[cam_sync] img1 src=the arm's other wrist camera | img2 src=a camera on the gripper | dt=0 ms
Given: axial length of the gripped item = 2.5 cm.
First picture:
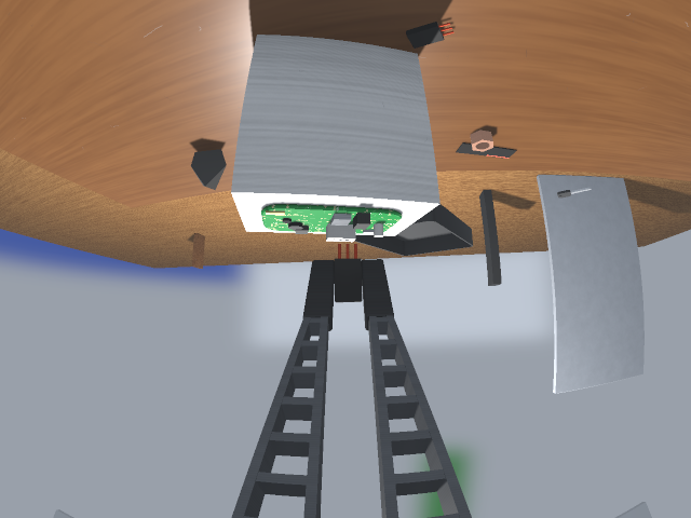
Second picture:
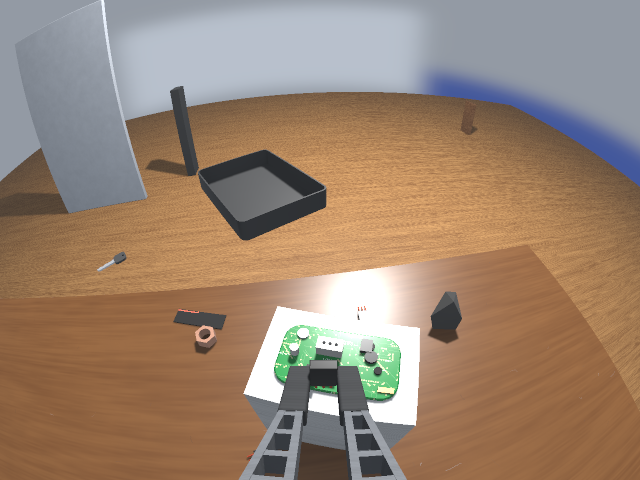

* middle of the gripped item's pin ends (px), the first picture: [347, 244]
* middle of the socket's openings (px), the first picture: [340, 239]
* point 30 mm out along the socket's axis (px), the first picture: [341, 296]
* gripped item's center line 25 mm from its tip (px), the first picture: [348, 301]
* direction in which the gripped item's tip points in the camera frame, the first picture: [-0.01, -0.98, 0.17]
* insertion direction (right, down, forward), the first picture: [-0.01, -0.98, 0.17]
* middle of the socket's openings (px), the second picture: [330, 343]
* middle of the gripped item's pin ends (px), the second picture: [323, 387]
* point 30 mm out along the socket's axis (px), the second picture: [331, 312]
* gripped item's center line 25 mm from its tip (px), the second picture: [323, 364]
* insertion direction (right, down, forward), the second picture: [0.01, 0.77, 0.64]
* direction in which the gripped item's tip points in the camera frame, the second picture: [0.01, 0.77, 0.64]
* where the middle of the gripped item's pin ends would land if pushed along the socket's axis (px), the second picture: [323, 393]
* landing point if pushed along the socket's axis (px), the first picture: [347, 224]
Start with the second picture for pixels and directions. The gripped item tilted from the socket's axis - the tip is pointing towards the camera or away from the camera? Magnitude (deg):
0°
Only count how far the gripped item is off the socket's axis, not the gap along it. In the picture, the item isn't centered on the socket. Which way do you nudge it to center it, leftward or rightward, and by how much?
Rightward, 2.8 mm
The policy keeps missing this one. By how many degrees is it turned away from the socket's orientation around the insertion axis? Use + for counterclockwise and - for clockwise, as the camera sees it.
12°
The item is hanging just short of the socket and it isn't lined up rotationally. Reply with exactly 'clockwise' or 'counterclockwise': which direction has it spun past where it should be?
counterclockwise
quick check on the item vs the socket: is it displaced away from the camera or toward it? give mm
toward the camera, 30.4 mm
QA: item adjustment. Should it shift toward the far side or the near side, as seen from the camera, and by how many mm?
Far side, 30.4 mm
